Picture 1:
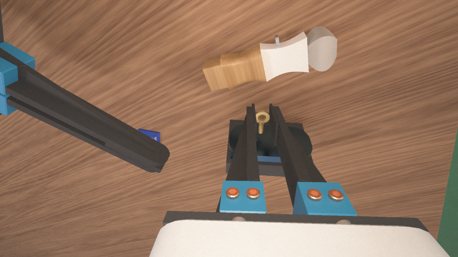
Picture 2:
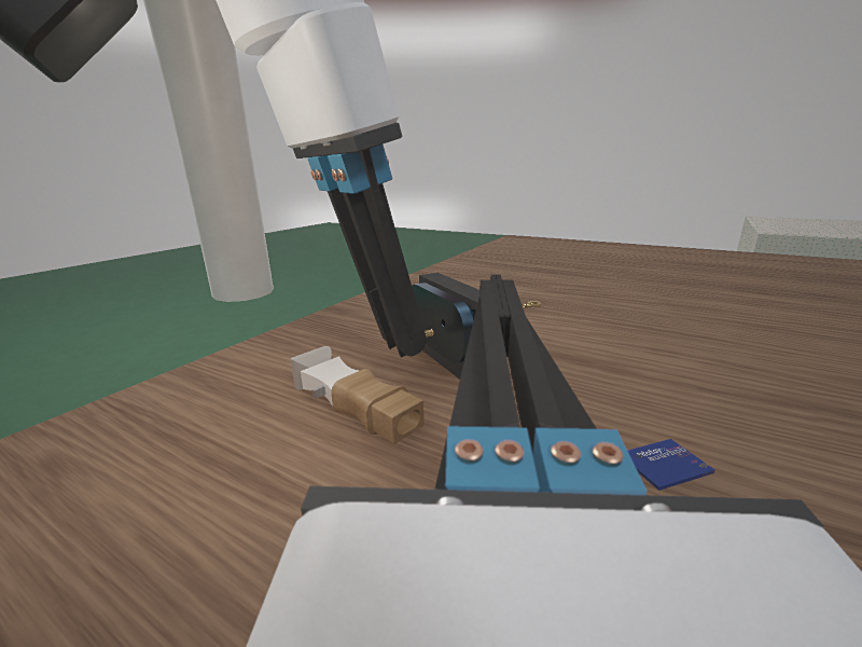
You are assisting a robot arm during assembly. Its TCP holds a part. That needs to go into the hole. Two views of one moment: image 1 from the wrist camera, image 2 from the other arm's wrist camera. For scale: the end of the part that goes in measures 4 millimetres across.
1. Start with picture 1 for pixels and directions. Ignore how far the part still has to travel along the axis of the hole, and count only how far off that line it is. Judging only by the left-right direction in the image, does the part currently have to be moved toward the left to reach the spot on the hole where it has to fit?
Yes
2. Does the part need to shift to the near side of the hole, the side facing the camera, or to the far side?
near
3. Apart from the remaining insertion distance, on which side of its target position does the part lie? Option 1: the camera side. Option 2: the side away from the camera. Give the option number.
2
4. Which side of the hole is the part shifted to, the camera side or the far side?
The far side, 7 mm.
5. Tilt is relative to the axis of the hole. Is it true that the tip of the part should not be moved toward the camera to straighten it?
No
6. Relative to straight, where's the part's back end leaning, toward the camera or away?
It's leaning toward the camera.
